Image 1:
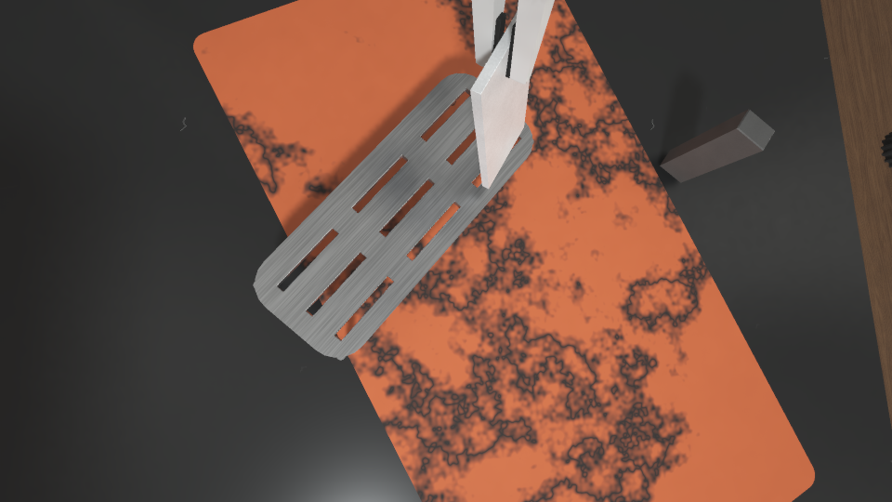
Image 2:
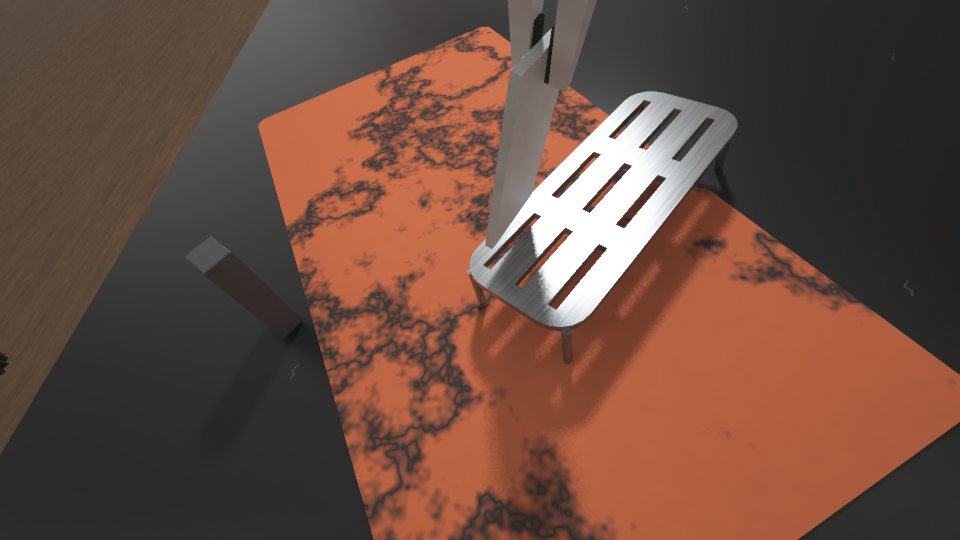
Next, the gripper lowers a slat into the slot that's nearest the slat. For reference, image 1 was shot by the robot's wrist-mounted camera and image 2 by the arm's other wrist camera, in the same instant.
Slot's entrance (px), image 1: (497, 159)
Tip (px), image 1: (503, 156)
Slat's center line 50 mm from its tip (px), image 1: (504, 109)
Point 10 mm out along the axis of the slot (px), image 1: (501, 154)
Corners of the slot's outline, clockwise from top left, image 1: (515, 133), (521, 138), (477, 187), (471, 182)
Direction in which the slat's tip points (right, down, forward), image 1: [0.11, 0.19, 0.98]
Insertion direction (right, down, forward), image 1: [-0.15, 0.10, 0.98]
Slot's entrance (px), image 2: (513, 239)
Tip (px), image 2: (509, 218)
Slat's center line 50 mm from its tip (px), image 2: (525, 143)
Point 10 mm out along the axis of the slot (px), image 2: (510, 227)
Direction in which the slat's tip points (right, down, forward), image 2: [-0.09, 0.51, 0.85]
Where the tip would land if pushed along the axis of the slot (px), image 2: (512, 236)
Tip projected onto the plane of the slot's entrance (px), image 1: (497, 164)
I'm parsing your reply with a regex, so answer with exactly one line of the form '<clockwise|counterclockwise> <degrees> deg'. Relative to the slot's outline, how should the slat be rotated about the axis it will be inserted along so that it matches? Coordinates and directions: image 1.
clockwise 11 deg
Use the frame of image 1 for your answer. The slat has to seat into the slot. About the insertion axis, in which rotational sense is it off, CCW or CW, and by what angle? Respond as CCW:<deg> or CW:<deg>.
CCW:11
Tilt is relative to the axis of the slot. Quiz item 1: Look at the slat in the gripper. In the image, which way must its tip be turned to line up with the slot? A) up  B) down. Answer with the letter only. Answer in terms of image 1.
A
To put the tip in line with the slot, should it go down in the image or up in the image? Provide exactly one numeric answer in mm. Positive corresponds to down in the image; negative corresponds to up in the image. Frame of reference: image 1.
-2.7
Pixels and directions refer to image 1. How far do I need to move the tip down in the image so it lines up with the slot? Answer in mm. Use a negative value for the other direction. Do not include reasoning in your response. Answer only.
-2.7
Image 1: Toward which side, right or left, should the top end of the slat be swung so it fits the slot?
right
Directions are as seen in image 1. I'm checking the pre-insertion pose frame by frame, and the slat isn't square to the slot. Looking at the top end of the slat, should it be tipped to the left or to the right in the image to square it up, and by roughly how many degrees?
To the right, about 15°
